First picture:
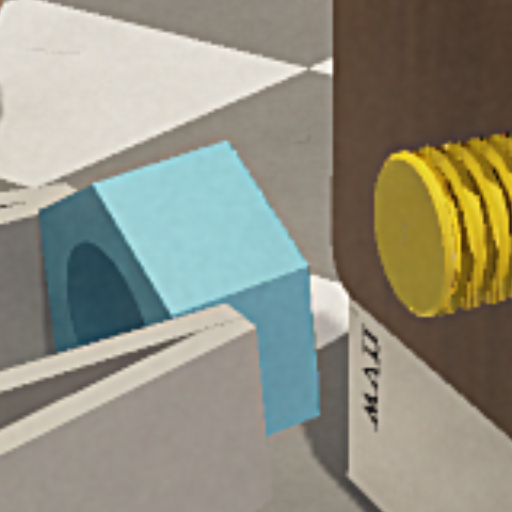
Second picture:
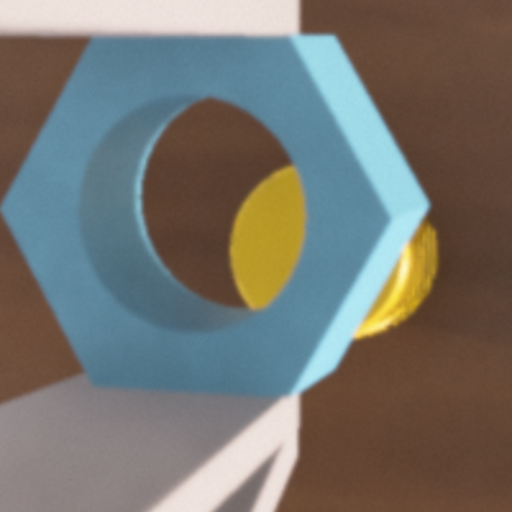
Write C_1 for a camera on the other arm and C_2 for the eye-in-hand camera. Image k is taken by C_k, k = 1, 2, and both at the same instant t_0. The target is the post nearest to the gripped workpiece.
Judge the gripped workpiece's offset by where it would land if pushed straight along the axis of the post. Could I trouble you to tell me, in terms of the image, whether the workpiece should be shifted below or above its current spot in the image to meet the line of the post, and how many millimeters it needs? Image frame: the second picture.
Below, 2.9 mm

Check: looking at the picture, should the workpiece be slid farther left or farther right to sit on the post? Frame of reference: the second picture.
Farther right

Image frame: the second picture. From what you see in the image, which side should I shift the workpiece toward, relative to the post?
The right

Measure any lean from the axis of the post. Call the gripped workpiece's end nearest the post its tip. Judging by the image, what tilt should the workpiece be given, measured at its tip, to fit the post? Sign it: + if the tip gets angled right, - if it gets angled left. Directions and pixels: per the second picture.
-6°

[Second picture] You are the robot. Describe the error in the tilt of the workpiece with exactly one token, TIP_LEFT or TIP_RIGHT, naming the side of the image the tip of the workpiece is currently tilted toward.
TIP_RIGHT

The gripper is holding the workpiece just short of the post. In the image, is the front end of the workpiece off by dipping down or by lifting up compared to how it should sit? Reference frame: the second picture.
up
